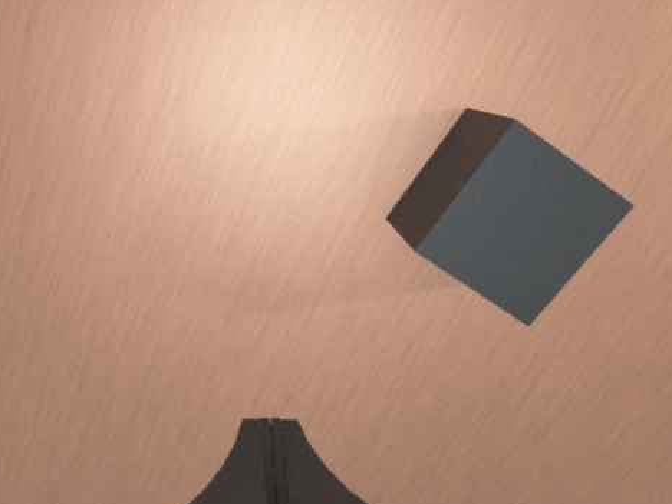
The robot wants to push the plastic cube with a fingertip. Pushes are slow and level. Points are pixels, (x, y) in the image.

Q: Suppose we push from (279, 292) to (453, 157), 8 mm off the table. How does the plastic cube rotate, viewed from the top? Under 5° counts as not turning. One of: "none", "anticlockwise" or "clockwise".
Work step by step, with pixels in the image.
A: In the image, it goes mostly right.
The center of mass is at (496, 212). Projected to the push's height, it's at (483, 204).
The push's line passes above the center of mass.
Pushing right, above the center of mass, turns it clockwise.
Answer: clockwise
